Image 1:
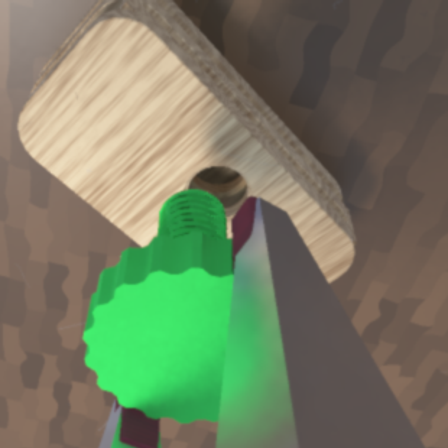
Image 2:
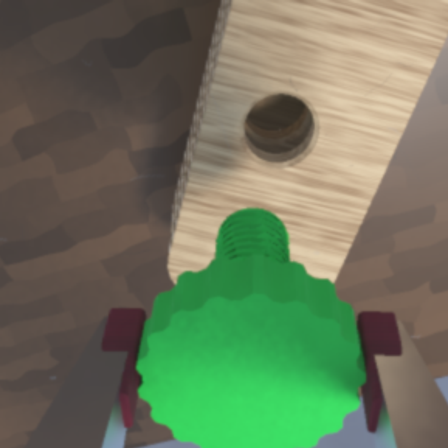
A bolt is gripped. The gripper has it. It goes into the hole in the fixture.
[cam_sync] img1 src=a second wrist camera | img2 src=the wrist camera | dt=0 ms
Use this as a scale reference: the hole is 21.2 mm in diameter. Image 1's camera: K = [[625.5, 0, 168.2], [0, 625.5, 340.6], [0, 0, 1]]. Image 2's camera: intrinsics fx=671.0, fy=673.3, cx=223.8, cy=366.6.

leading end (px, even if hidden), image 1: (192, 217)
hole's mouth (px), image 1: (217, 195)
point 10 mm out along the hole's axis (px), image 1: (217, 211)
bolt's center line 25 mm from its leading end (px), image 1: (191, 269)
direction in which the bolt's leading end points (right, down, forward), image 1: [0.04, -0.68, 0.73]
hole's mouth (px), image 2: (279, 131)
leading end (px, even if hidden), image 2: (252, 238)
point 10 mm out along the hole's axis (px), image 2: (281, 146)
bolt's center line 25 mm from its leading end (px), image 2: (251, 293)
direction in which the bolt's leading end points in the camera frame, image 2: [0.04, -0.68, 0.73]
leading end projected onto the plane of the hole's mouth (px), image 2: (248, 175)
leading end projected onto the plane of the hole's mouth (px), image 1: (196, 155)

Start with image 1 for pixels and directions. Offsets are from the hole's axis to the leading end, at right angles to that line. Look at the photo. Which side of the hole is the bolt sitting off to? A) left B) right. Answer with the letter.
A

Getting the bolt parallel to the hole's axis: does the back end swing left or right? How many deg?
1° left

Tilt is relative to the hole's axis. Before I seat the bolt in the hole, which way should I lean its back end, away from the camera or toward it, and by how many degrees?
Away from the camera, by 2 degrees.

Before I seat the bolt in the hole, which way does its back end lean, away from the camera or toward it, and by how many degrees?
Toward the camera, by 2 degrees.

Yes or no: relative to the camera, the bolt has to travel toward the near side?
No

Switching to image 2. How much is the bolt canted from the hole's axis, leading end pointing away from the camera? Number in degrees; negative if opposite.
0

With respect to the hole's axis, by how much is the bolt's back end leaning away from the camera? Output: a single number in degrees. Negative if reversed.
0
